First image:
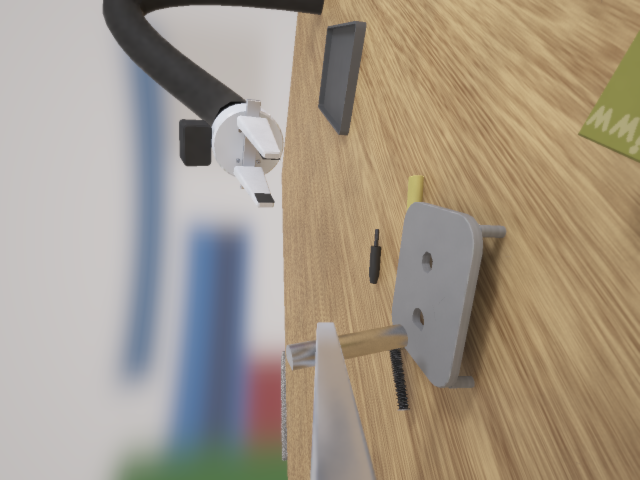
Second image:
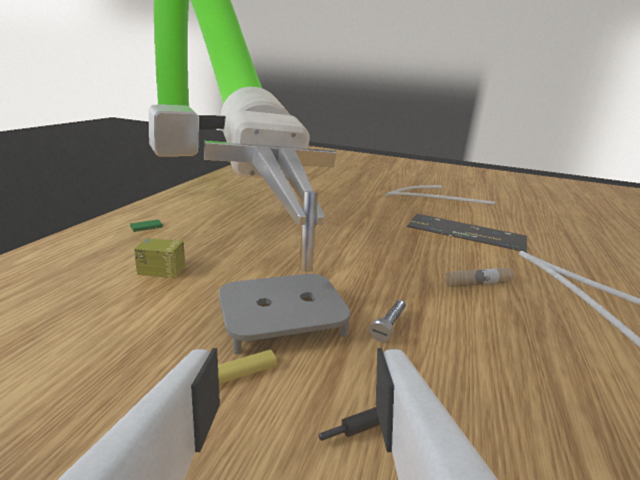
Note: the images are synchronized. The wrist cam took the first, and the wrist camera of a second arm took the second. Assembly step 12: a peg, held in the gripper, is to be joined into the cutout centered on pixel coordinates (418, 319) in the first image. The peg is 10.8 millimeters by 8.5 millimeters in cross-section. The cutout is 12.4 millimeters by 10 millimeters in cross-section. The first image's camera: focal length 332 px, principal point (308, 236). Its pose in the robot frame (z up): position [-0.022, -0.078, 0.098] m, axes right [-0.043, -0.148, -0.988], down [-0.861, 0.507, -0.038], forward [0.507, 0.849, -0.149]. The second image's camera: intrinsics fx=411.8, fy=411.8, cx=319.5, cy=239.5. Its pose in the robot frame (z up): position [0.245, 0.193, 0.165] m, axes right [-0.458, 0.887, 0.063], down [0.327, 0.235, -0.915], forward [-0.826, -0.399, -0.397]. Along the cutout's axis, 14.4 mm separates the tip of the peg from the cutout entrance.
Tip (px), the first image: (401, 335)
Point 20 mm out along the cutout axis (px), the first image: (381, 319)
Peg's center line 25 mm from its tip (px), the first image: (353, 345)
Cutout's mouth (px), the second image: (308, 296)
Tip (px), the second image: (306, 269)
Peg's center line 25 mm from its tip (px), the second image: (308, 234)
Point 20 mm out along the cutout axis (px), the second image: (310, 271)
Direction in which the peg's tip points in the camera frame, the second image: [-0.07, 0.98, 0.20]
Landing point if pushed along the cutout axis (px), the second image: (305, 287)
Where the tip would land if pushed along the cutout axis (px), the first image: (429, 335)
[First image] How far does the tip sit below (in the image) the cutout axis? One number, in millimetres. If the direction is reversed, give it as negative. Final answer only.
7.5
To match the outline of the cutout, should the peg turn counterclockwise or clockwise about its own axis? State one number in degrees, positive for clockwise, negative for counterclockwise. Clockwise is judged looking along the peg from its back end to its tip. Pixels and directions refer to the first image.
0
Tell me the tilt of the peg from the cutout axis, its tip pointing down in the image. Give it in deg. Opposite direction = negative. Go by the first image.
-9
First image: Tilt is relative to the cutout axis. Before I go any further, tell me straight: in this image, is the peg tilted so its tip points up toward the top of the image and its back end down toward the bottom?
Yes
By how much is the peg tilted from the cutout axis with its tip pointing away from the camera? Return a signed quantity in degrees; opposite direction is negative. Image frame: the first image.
8
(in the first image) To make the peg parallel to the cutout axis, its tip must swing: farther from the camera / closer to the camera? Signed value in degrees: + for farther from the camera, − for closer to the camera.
-8
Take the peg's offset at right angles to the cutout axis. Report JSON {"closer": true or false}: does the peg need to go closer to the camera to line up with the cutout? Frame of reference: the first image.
{"closer": false}
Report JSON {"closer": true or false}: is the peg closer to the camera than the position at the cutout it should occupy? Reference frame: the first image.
{"closer": true}
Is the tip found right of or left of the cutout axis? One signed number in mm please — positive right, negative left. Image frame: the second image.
-2.6
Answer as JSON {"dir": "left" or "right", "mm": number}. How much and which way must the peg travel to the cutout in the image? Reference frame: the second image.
{"dir": "right", "mm": 2.6}
